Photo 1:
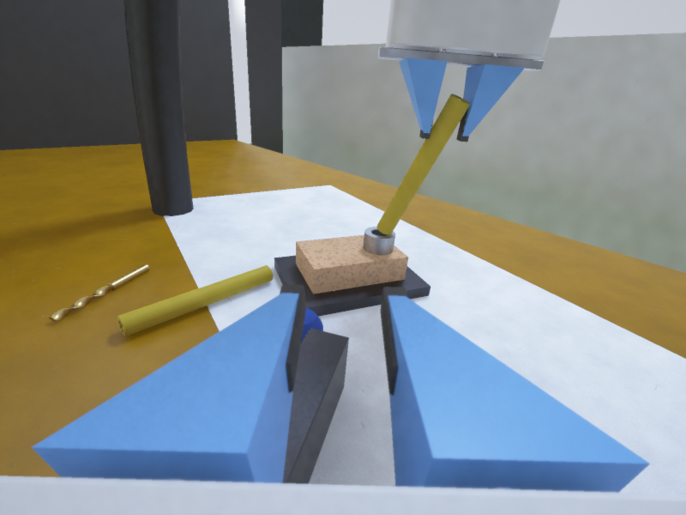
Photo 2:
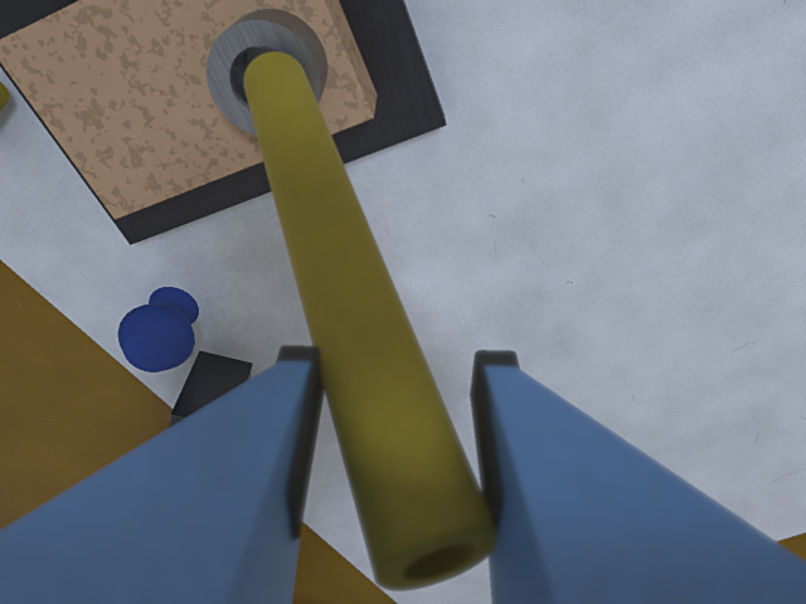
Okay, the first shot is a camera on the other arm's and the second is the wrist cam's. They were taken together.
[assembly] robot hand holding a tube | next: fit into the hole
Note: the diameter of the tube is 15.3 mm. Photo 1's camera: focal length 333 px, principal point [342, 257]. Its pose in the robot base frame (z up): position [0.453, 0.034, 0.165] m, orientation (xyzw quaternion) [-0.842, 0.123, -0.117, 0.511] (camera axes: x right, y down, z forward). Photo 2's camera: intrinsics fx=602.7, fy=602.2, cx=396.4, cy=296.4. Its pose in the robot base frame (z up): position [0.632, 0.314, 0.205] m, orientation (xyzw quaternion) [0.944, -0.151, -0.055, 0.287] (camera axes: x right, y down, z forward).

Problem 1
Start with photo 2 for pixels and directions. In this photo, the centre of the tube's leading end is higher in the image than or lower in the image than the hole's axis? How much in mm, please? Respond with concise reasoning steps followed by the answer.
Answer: Tip at [275, 82], hole at [263, 81]
Gap along the axis ≈ 3.0 mm
Pushed straight in, it lands at [277, 79]
Its miss has a component of 2.2 px up in the image
Scale that way ≈ 4.13 px/mm
Offset = 2.2 / 4.13 = 0.5 mm
=> higher, 0.5 mm

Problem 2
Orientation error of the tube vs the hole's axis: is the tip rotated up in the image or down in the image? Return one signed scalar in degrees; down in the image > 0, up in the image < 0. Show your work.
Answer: Tip at [275, 82]
50 mm back along its center line: [316, 203]
If it were straight, that would be at [223, 156]
The difference has a component of 54.1 px down in the image
At about 5.1 px/mm, that's 54.1 / 5.1 = 10.6 mm
Its rear end leans asin(10.6 / 50) = 12° that way, so its tip points up in the image
=> -12

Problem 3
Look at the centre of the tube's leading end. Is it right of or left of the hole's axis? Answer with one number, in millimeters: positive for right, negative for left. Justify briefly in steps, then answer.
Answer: Tip at [275, 82], hole at [263, 81]
Gap along the axis ≈ 3.0 mm
Pushed straight in, it lands at [277, 79]
Its miss has a component of 14.0 px right
Scale that way ≈ 3.97 px/mm
Offset = 14.0 / 3.97 = 3.5 mm
=> 3.5

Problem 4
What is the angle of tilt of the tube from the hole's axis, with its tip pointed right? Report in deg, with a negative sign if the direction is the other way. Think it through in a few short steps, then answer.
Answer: Tip at [275, 82]
50 mm back along its center line: [316, 203]
If it were straight, that would be at [223, 156]
The difference has a component of 82.7 px right
At about 5.39 px/mm, that's 82.7 / 5.39 = 15.3 mm
Its rear end leans asin(15.3 / 50) = 18° that way, so its tip points left
=> -18
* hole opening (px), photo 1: [380, 232]
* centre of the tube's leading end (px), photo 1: [384, 229]
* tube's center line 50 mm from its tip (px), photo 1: [411, 183]
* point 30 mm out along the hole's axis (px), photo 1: [384, 200]
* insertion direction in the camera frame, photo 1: [-0.07, 0.89, 0.45]
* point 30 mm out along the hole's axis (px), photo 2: [235, 119]
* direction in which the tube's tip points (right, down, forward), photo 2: [-0.29, -0.70, 0.66]
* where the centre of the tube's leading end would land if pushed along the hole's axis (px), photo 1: [383, 232]
